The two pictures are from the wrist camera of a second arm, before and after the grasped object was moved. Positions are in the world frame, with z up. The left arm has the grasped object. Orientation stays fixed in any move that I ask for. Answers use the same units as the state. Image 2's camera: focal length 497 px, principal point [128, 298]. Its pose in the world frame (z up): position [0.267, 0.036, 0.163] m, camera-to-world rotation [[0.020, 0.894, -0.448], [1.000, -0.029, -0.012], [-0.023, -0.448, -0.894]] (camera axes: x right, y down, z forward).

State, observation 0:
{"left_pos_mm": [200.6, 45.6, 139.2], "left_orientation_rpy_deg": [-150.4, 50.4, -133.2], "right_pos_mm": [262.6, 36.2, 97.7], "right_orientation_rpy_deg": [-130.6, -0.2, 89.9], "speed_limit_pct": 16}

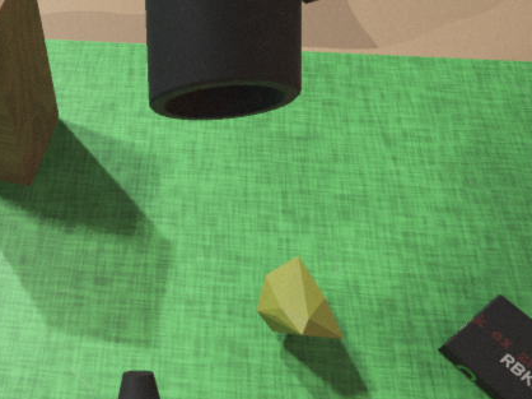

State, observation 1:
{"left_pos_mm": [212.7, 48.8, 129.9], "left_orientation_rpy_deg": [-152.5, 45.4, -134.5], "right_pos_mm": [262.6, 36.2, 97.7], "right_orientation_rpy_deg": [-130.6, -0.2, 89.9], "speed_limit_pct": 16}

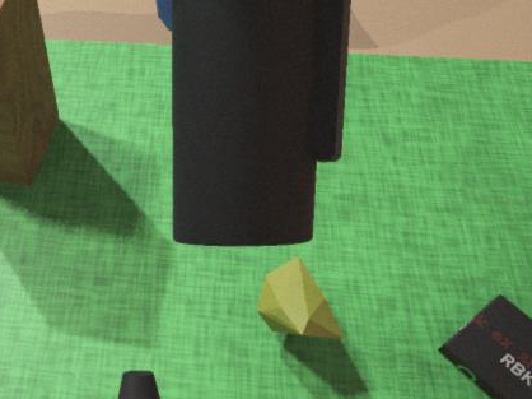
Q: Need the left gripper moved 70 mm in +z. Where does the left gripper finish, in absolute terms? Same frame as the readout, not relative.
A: [212.7, 48.8, 199.9]
